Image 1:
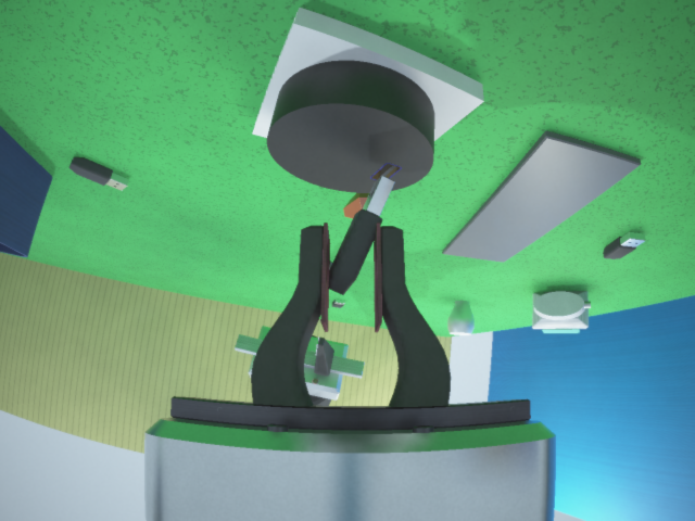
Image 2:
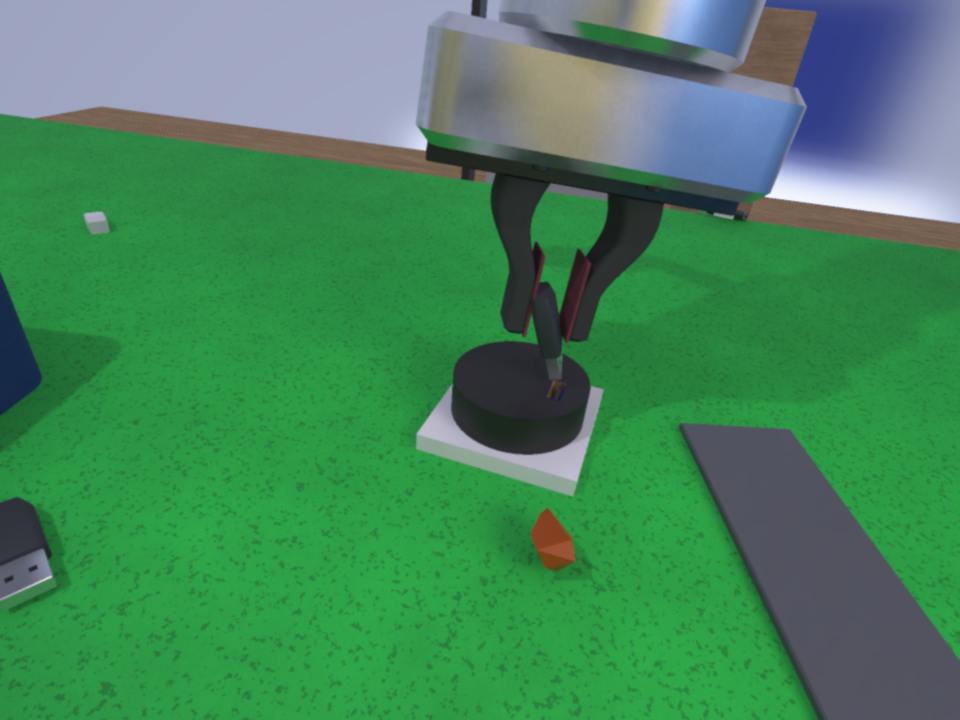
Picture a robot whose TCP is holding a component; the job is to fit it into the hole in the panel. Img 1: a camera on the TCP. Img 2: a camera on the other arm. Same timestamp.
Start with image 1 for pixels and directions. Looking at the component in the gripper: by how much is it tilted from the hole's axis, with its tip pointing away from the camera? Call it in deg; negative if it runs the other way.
-11
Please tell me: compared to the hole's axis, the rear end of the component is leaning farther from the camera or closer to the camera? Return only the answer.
Farther
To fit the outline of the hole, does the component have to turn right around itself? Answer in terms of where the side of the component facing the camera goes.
Yes
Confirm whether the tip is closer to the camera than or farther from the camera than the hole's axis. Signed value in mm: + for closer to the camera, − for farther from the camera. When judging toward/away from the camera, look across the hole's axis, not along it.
+5.3
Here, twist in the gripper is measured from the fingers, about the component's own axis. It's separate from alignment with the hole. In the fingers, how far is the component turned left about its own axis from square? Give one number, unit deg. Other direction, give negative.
-9
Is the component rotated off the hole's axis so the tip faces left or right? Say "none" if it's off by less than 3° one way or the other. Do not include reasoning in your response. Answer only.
Right
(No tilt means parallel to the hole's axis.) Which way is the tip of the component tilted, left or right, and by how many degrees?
Right, 18 degrees
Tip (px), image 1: (384, 182)
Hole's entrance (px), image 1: (385, 172)
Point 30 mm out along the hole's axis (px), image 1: (377, 258)
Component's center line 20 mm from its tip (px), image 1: (358, 239)
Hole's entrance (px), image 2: (556, 390)
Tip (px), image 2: (556, 368)
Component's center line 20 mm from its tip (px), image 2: (548, 329)
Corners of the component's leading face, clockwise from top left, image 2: (550, 357), (562, 356), (561, 379), (549, 380)
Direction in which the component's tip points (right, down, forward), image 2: [0.22, 0.69, 0.69]
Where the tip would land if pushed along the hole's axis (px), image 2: (553, 381)
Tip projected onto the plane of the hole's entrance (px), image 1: (386, 165)
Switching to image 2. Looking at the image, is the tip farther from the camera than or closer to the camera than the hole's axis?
Farther
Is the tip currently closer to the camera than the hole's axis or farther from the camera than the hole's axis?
Farther
